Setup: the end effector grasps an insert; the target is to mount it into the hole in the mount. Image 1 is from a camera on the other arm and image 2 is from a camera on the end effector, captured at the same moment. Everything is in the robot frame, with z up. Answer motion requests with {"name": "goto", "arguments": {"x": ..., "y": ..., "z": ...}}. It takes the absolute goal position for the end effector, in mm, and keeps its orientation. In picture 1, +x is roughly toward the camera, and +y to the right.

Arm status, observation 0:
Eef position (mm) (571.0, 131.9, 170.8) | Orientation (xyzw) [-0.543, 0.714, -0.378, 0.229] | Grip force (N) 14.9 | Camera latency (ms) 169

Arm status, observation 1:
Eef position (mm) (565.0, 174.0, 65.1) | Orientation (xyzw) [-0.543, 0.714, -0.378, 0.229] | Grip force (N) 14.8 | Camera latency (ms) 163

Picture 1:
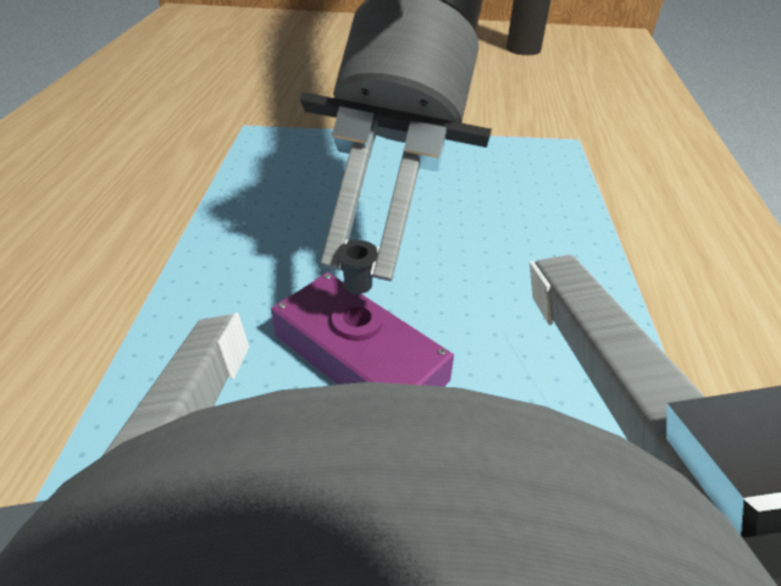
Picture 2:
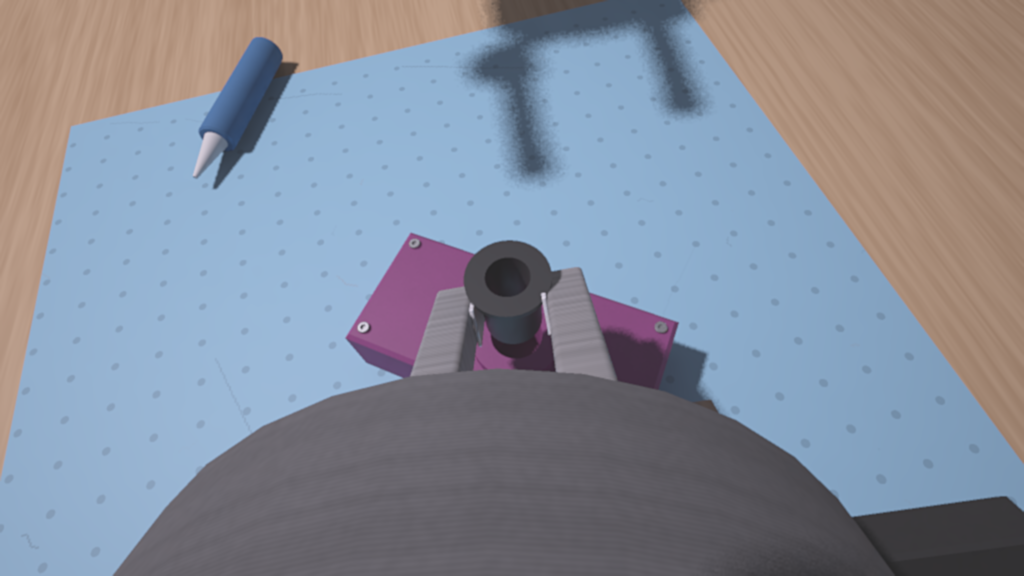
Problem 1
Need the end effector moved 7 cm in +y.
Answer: {"name": "goto", "arguments": {"x": 565.0, "y": 244.0, "z": 65.1}}
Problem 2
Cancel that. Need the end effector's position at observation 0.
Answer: (571.0, 131.9, 170.8)
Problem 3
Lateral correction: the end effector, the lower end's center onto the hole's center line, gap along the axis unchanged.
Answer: {"name": "goto", "arguments": {"x": 569.3, "y": 172.7, "z": 65.1}}
